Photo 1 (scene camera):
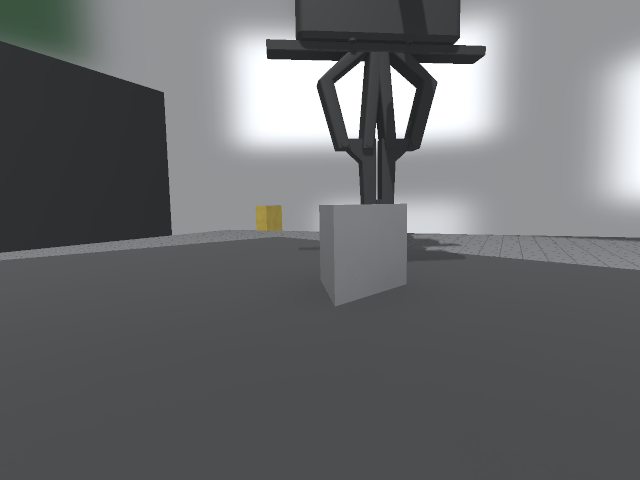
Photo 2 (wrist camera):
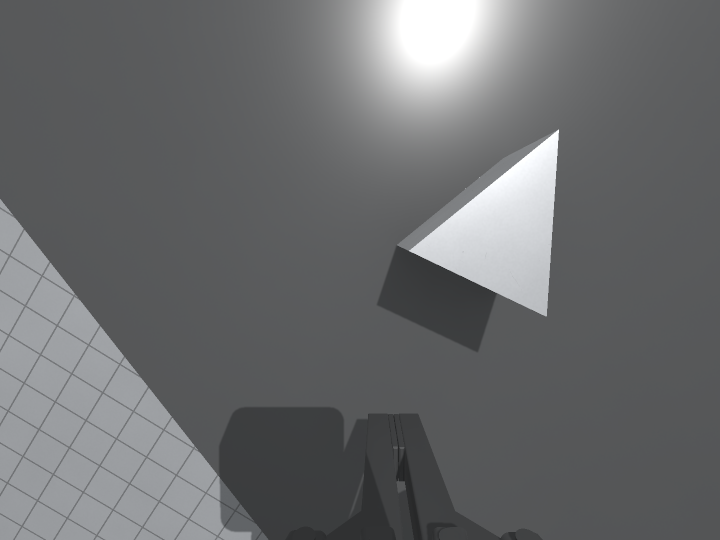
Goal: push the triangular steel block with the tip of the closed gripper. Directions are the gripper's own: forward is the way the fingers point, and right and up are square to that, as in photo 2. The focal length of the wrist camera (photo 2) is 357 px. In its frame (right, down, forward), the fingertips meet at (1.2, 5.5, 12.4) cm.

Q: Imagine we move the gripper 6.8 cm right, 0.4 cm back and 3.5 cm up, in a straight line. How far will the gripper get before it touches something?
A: All the way

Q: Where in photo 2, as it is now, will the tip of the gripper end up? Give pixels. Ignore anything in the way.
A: (605, 334)

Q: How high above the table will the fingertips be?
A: 2.6 cm

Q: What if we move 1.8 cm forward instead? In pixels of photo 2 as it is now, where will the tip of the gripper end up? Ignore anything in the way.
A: (390, 403)

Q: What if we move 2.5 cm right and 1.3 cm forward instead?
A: (455, 410)

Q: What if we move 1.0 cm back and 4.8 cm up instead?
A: (398, 296)

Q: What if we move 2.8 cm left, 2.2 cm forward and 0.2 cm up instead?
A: (320, 394)
